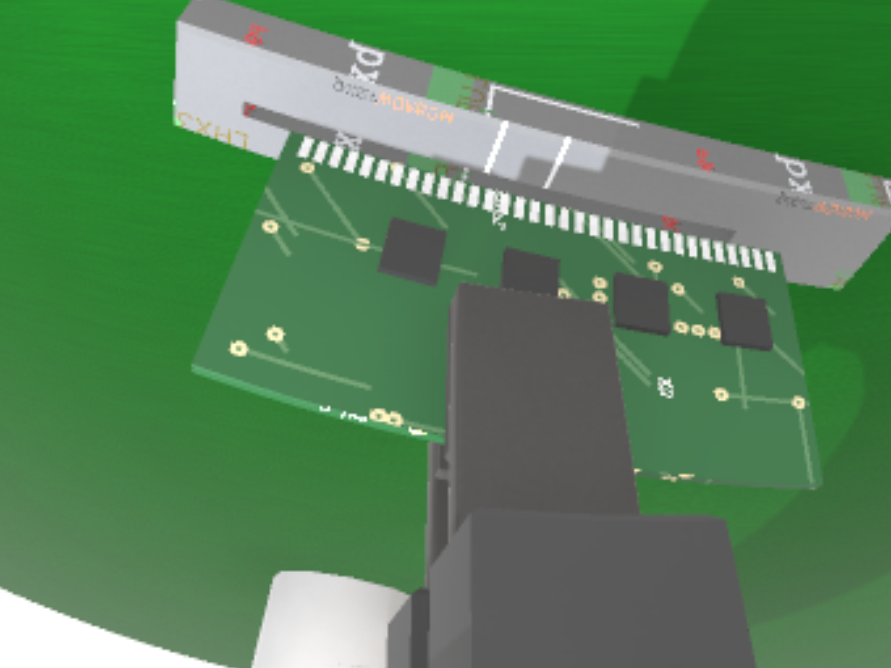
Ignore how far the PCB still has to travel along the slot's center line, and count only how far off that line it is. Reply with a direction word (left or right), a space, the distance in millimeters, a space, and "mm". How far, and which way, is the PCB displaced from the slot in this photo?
right 7 mm

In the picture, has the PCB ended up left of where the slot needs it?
No
